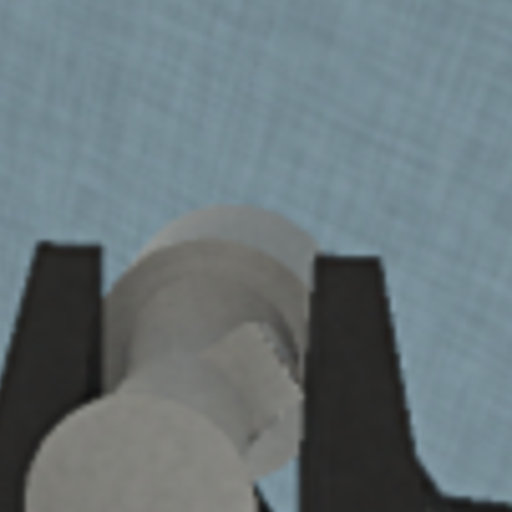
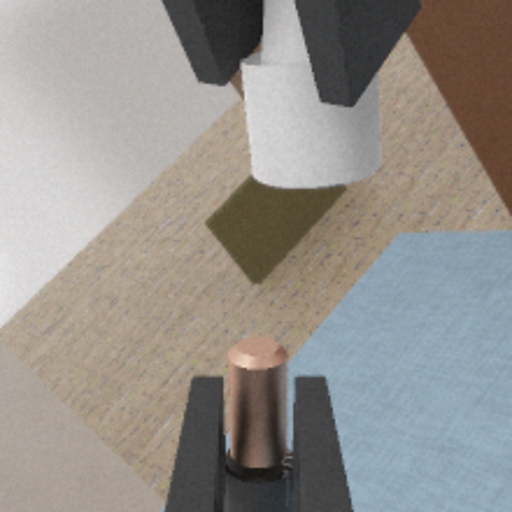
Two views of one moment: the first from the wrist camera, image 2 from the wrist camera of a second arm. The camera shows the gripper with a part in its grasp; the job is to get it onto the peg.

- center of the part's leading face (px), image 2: [316, 169]
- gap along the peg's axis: 28.5 mm
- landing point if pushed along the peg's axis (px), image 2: [313, 335]
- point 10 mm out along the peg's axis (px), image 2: [256, 290]
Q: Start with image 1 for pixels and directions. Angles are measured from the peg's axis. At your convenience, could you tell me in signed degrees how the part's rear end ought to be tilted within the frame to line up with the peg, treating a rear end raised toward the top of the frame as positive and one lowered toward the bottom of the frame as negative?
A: +3°
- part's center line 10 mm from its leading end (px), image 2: [312, 103]
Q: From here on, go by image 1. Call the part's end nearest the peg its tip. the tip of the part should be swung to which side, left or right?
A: left
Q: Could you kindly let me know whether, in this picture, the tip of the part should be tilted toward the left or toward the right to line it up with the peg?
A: The tip should be tilted toward the left.
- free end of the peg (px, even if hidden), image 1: [186, 345]
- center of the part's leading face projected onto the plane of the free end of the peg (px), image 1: [243, 268]
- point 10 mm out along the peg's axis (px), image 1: [180, 364]
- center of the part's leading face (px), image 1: [234, 314]
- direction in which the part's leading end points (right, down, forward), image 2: [0.10, 0.89, 0.44]
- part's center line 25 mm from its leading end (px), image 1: [197, 391]
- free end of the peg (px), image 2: [257, 346]
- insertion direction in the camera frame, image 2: [0.01, 0.90, 0.44]
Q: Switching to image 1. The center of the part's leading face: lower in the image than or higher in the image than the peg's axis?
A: higher
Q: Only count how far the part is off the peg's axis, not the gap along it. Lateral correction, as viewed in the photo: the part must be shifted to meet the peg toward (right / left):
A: Left
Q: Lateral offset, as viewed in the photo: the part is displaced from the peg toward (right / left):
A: Right
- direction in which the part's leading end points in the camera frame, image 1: [0.14, -0.11, 0.98]
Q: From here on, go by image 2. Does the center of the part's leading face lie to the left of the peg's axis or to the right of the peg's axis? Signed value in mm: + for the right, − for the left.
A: 9.3
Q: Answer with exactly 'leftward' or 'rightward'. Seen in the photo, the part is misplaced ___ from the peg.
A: rightward
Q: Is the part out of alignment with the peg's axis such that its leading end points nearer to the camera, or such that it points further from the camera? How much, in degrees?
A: 1° further
